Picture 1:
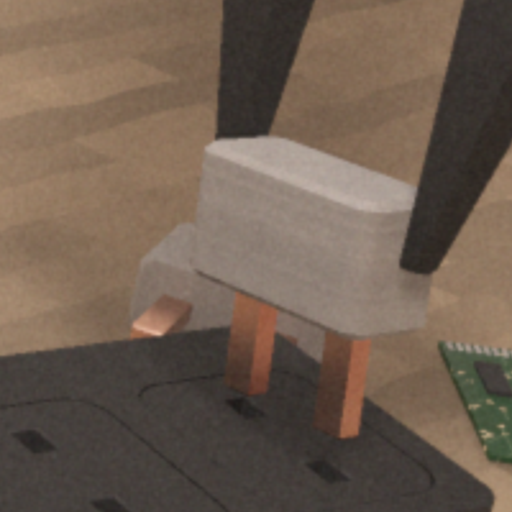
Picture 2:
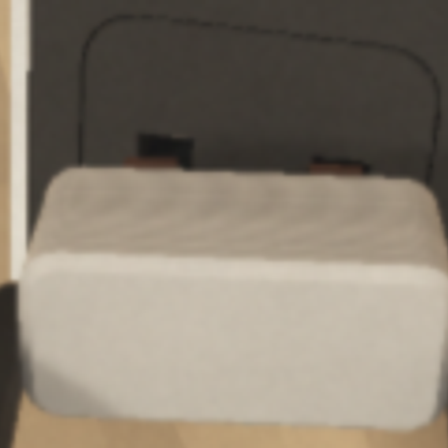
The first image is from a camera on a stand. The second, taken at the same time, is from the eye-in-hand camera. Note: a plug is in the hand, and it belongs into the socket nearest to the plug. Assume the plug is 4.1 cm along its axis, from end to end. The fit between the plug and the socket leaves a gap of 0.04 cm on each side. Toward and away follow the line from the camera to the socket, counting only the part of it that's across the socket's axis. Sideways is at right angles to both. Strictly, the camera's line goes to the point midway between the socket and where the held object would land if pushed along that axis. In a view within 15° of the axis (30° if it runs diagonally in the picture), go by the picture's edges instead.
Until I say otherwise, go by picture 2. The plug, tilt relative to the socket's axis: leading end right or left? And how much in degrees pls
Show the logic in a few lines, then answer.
Leading end at [242, 175]
30 mm back along its center line: [238, 296]
If it were straight, that would be at [194, 286]
The difference has a component of 44.4 px right
At about 9.81 px/mm, that's 44.4 / 9.81 = 4.5 mm
Its back end leans asin(4.5 / 30) = 9° that way, so its leading end points left
Final answer: 9° left

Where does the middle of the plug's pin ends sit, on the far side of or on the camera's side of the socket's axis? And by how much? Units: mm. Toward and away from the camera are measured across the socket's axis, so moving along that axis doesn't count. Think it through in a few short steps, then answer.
Picture 2: leading end at [242, 175], socket at [250, 167]
Picture 1: leading end at [288, 411], socket at [285, 437]
Let g be the gap along the axis, d the offset away from picture 2's camera, and s the offset to the right in picture 2
s ≈ -0.5 mm
In picture 2 it looks 1.3 mm out along the axis: 0.4 g + 0.91 d = 1.3
In picture 1 it looks 4.1 mm out along the axis: 0.9 g + 0.2 d + 0.38 s = 4.1
Solving: g = 4.9 mm, d = -0.7 mm
Final answer: 0.7 mm to the camera's side

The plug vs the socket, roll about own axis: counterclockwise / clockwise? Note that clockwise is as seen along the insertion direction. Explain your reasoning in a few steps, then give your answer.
Across its leading end, its midline runs from [125, 170] to [360, 179]
Matched to the socket, that would run from [125, 166] to [359, 183]
So it's rolled about 2° counterclockwise
Final answer: Counterclockwise
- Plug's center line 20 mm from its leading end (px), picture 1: [305, 292]
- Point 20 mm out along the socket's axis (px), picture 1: [311, 326]
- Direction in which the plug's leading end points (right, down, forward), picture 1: [-0.14, 0.98, 0.11]
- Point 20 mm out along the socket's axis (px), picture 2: [222, 234]
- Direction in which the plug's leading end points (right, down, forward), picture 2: [0.03, -0.47, 0.88]
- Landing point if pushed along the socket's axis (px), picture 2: [249, 160]
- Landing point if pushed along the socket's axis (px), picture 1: [282, 438]

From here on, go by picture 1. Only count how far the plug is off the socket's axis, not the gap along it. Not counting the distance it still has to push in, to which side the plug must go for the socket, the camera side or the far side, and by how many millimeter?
To the far side, 0.8 mm.

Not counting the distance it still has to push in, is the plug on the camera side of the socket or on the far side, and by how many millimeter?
On the camera side, 0.8 mm.

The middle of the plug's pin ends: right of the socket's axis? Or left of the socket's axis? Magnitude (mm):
0.5 mm left

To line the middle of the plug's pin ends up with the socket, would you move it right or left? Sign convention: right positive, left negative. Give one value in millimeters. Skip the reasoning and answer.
+0.5
